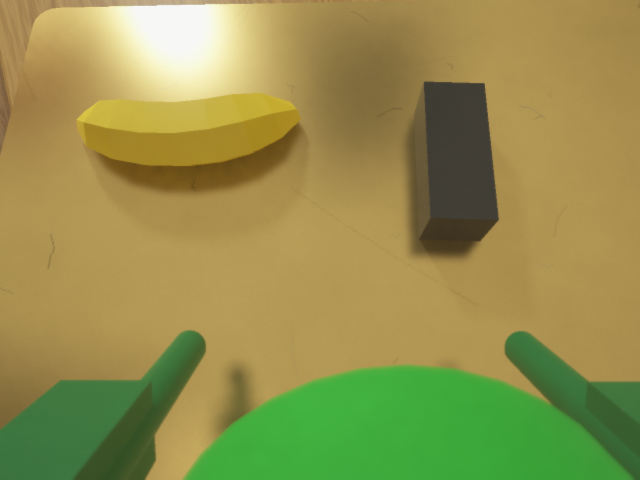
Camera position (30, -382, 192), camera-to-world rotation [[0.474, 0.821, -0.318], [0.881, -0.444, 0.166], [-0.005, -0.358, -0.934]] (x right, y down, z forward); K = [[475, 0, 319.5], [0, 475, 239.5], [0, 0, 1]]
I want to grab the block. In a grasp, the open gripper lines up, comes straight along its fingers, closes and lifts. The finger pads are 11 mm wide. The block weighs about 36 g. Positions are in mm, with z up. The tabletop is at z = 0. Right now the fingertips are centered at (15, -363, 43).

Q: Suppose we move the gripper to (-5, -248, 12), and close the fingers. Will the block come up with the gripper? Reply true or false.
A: false

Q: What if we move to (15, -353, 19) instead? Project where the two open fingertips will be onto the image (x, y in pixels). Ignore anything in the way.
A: (247, 342) and (503, 343)

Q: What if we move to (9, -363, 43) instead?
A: (197, 327) and (491, 328)

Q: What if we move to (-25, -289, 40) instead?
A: (349, 154) and (599, 154)

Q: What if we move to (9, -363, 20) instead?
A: (214, 340) and (470, 340)

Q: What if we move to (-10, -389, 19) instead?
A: (129, 328) and (381, 328)

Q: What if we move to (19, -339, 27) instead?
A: (286, 328) and (551, 328)

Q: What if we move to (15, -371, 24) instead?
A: (198, 365) and (466, 366)

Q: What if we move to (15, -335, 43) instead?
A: (288, 303) and (577, 303)
